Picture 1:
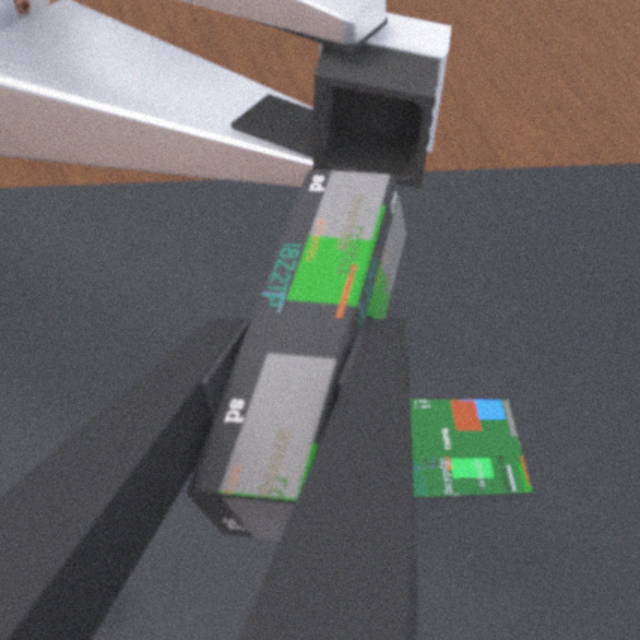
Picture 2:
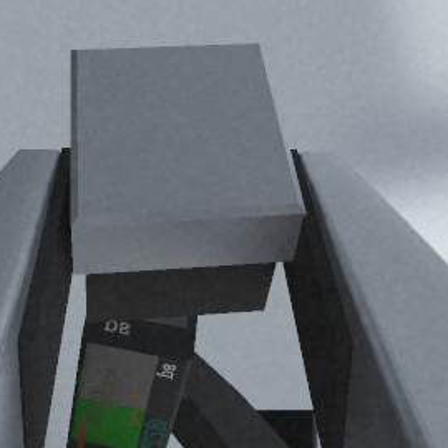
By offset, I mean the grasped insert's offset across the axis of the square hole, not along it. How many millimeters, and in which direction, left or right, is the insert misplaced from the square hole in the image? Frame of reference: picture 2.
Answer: 3.1 mm, left

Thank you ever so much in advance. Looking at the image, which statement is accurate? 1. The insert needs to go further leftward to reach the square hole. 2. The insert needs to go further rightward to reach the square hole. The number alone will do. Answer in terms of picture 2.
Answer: 2

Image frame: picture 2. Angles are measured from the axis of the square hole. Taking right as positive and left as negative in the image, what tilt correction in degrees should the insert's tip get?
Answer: -4.8°

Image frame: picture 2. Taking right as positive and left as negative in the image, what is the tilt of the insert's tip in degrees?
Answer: 4.8°

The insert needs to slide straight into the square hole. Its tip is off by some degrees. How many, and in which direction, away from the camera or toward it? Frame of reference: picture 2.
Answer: 5.7 degrees, away from the camera.
